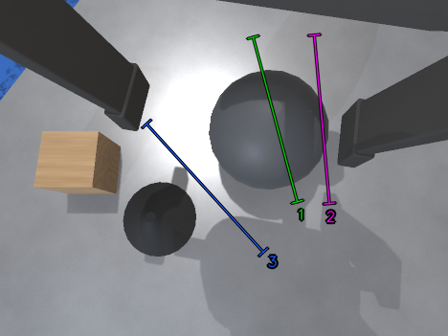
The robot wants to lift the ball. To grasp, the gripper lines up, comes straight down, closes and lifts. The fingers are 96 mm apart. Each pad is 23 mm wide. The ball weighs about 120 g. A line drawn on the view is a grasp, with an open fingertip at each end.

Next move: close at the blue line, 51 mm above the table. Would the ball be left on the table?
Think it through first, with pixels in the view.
Open fingertips: (146, 123) and (263, 252)
Way in: clear.
Between the pads: nothing. They close 8 mm to the side of it.
Answer: Yes
